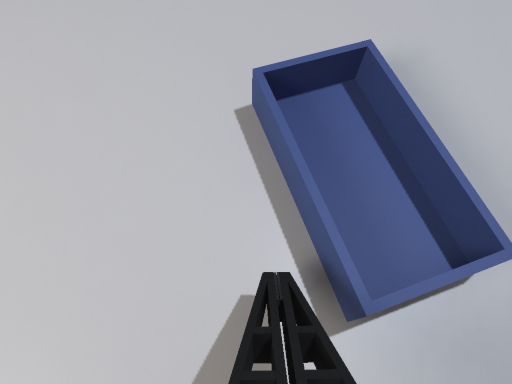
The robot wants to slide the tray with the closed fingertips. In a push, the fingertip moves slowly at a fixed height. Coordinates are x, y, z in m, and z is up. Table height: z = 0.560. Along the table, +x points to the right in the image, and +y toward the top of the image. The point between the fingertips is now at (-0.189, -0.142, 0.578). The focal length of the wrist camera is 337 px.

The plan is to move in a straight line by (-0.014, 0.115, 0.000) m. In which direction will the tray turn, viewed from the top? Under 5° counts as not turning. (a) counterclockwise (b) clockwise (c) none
c

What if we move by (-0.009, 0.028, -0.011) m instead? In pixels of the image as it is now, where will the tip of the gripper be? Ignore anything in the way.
(251, 222)

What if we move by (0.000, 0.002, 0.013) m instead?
(278, 270)

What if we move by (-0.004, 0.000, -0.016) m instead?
(262, 289)
